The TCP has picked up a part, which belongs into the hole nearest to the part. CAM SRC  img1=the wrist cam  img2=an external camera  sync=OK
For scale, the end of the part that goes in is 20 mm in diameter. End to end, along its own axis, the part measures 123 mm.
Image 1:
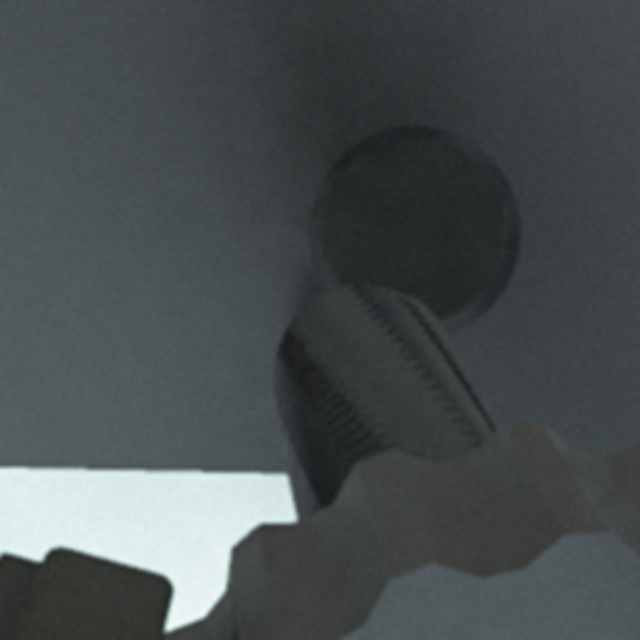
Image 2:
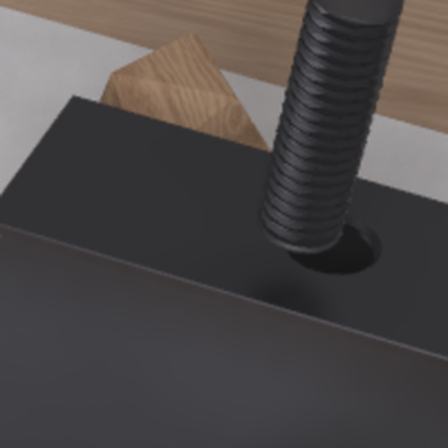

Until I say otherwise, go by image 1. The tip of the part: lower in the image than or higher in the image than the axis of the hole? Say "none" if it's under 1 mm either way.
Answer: Lower
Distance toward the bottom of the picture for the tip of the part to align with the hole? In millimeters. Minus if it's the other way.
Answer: -12.4
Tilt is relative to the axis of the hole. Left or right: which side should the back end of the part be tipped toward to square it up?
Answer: Left
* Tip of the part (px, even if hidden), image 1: [362, 373]
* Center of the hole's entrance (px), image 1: [414, 235]
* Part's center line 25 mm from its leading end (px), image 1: [386, 438]
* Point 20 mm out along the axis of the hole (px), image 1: [421, 274]
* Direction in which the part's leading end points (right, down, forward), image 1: [-0.12, -0.42, 0.90]
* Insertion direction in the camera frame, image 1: [-0.05, -0.42, 0.90]
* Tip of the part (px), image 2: [298, 227]
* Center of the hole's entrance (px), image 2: [331, 242]
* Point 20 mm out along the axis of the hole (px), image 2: [343, 173]
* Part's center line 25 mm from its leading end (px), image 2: [320, 138]
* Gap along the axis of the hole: 11.4 mm
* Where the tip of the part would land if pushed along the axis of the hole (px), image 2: [292, 266]
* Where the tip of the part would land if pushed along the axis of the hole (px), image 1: [361, 346]
